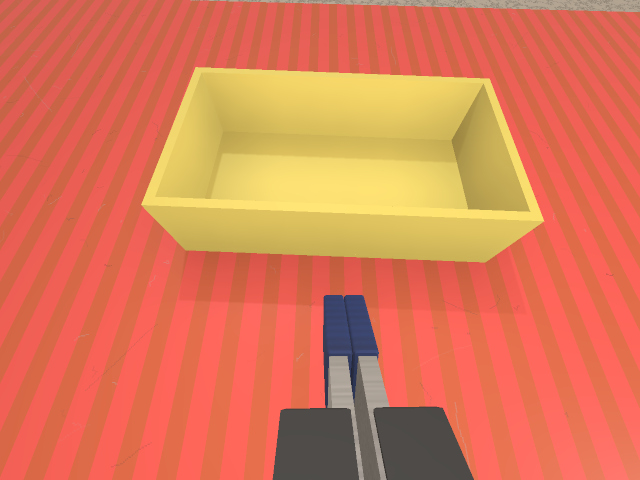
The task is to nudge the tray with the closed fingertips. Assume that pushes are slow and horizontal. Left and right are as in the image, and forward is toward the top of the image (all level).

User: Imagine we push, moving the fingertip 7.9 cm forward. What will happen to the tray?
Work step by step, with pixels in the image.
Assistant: The push goes from [342, 321] to [335, 156].
In the image, it goes mostly up.
The center of mass is at [338, 171]. Projected to the push's height, it's at [339, 156].
The push's line passes through the center of mass.
Pushing up, through the center of mass, slides it with almost no turn.
Answer: It slides along with almost no turn.

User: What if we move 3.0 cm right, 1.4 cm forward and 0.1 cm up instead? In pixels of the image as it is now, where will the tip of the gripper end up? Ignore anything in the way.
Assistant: [420, 282]

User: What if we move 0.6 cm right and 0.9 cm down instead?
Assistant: [356, 325]

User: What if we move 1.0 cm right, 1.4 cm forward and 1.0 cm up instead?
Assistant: [372, 275]

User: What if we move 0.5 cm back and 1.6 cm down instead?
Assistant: [339, 342]

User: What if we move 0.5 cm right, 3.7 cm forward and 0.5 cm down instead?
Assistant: [348, 237]
